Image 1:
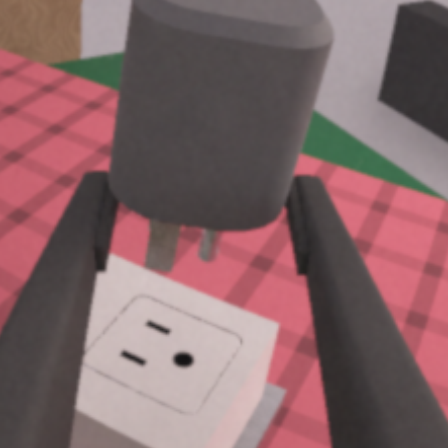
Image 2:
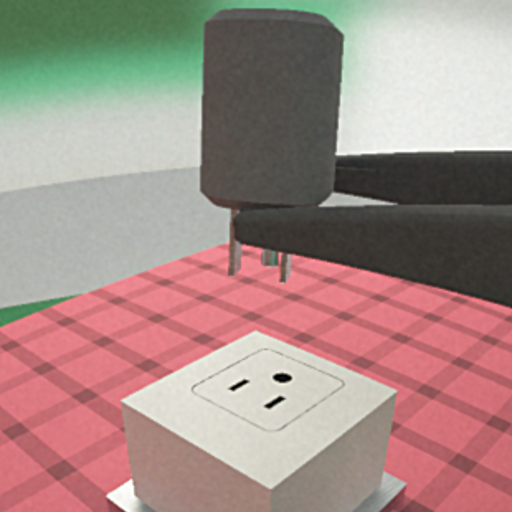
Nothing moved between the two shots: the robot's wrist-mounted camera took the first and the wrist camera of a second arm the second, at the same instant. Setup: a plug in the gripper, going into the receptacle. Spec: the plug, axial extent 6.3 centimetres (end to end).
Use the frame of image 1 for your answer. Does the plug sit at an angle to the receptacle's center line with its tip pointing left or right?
left
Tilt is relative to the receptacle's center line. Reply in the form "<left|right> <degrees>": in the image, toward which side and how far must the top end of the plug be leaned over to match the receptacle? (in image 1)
left 5
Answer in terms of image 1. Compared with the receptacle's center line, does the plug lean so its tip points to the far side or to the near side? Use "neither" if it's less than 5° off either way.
neither
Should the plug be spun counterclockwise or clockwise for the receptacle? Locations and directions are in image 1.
Clockwise
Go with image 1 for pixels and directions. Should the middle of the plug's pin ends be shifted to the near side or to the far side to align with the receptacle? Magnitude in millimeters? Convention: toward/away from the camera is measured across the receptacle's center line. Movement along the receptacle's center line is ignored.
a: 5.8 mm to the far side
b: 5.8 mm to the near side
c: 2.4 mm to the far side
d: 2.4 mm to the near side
d
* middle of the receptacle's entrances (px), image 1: [163, 350]
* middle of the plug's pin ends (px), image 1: [181, 253]
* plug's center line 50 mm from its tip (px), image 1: [223, 58]
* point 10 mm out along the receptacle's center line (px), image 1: [165, 324]
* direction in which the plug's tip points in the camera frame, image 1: [-0.19, 0.88, 0.44]
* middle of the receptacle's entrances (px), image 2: [268, 386]
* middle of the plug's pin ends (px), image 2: [264, 271]
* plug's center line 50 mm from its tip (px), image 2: [275, 71]
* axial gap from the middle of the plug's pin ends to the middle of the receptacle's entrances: 32.1 mm
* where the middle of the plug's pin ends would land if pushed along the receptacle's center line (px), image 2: [262, 379]
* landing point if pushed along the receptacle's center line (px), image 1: [173, 344]
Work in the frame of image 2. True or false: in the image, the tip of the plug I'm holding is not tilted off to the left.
False
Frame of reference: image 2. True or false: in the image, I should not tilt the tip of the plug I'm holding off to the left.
True
